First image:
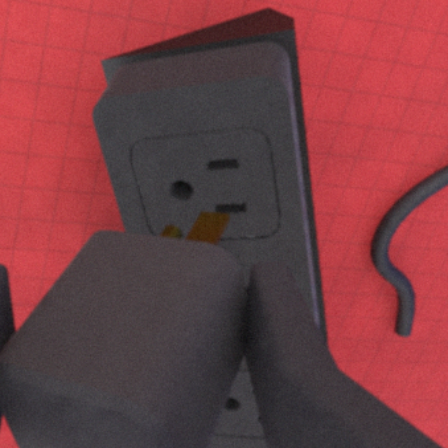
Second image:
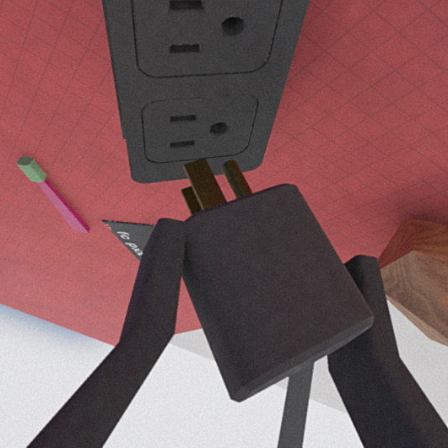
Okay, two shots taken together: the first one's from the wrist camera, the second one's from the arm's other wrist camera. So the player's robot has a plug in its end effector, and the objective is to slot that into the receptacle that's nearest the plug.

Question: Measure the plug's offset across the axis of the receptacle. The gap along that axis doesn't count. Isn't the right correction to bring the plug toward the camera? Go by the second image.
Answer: No

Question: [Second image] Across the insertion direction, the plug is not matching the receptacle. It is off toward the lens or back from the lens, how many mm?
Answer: Toward the lens, 2.1 mm.

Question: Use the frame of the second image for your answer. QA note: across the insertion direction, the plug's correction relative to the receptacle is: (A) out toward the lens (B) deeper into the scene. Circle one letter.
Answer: B

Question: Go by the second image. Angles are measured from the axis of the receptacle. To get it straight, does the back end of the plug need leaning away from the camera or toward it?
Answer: Toward the camera

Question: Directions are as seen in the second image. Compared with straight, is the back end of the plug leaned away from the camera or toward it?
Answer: Away from the camera

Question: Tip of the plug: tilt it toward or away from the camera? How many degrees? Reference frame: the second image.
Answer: Away, 2°

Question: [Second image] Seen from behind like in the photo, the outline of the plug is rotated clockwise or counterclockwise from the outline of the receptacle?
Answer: clockwise

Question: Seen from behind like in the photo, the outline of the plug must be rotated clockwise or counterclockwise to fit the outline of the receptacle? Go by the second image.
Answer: counterclockwise

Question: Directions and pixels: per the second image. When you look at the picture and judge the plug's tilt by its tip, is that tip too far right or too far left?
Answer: The tip is too far left.

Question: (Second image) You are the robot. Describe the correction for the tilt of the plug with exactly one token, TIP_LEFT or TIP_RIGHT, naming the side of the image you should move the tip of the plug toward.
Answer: TIP_RIGHT

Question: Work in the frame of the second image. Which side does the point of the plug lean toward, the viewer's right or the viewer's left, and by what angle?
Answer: The viewer's left, 13°
